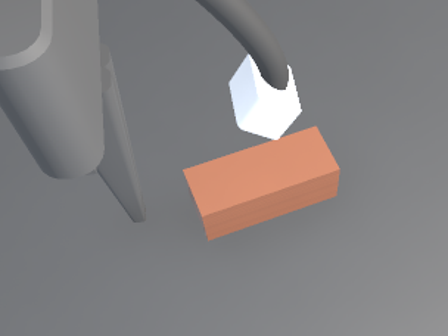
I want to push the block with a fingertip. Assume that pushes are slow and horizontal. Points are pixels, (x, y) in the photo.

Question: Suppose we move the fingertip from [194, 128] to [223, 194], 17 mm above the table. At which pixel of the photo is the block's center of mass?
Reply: [262, 183]

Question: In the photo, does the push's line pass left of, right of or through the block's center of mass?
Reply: Left of it

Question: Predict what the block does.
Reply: It slides, and turns counterclockwise by about 25° (seen from above).
